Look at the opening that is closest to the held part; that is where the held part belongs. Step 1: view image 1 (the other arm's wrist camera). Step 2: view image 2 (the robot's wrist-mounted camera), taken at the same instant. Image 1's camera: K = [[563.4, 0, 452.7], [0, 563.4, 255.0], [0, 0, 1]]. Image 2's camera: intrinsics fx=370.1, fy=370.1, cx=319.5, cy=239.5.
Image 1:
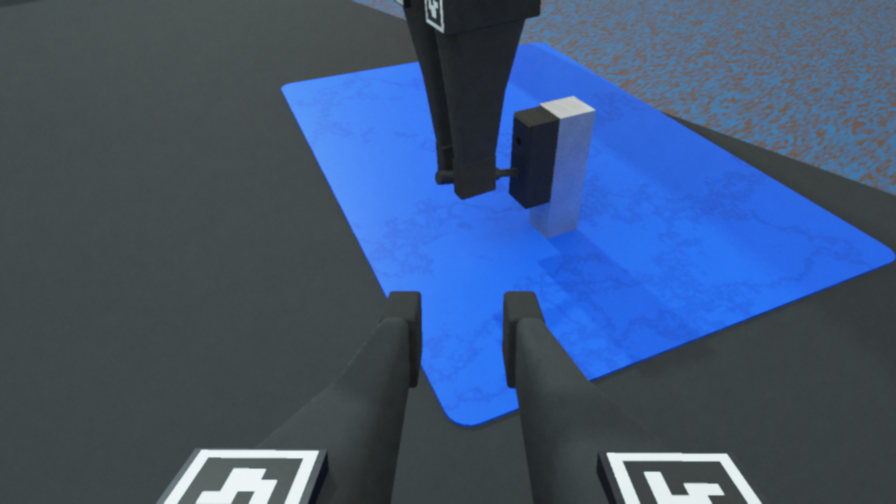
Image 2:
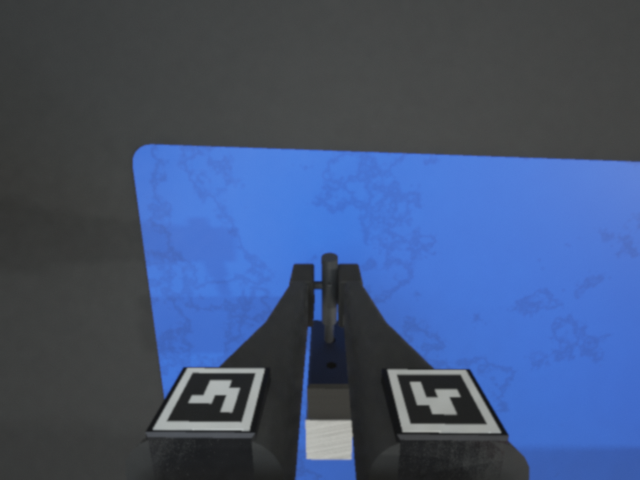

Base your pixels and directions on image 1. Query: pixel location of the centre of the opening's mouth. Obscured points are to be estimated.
[516, 172]
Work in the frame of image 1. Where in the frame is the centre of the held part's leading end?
[516, 171]
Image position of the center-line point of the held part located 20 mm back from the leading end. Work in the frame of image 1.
[483, 174]
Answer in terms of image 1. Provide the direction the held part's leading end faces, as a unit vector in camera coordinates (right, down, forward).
[0.89, -0.13, 0.45]
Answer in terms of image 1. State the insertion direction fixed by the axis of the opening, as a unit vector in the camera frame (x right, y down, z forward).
[0.90, -0.28, 0.33]
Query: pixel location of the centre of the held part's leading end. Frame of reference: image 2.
[329, 339]
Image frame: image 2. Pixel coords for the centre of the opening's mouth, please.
[330, 339]
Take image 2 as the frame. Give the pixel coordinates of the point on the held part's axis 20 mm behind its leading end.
[329, 306]
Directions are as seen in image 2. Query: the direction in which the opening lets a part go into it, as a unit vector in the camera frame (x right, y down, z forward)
[0.00, 0.94, 0.34]
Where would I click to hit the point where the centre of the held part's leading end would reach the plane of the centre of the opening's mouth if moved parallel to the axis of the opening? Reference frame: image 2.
[329, 340]
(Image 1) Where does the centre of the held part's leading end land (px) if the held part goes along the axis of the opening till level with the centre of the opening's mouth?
[517, 171]
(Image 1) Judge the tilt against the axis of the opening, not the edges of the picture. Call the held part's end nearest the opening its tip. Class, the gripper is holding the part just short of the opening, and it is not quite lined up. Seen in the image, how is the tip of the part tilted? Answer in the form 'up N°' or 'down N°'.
down 8.8°
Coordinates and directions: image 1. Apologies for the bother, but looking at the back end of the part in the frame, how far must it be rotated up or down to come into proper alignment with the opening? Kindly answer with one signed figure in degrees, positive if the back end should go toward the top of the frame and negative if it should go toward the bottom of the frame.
-8.8°
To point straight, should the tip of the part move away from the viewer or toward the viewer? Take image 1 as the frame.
toward
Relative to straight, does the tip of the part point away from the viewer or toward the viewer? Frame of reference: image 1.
away
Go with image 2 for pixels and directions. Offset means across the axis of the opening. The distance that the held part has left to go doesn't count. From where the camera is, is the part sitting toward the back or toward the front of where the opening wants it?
front
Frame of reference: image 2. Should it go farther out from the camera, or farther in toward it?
Farther out from the camera, 1.0 mm.
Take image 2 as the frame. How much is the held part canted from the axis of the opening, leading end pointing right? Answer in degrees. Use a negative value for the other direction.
-0.2
